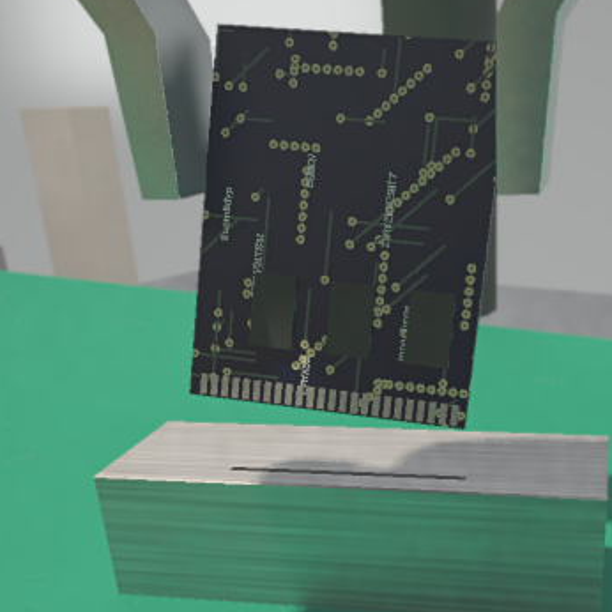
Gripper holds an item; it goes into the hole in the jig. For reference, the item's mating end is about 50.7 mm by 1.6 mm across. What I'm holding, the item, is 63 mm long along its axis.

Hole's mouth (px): (346, 473)
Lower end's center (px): (324, 411)
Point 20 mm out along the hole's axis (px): (338, 380)
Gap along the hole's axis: 21.0 mm
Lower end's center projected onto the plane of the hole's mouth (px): (334, 518)
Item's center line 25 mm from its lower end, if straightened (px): (312, 267)

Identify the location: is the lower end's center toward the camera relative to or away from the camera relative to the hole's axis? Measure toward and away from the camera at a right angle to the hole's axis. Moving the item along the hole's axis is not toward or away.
Toward

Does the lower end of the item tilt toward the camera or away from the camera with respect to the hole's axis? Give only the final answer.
Toward

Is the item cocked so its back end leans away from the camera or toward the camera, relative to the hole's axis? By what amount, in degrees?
15 degrees away

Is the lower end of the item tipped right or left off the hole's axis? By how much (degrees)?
11 degrees left

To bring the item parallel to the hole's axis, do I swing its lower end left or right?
Right
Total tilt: 19 degrees
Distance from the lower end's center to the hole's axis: 22.2 mm
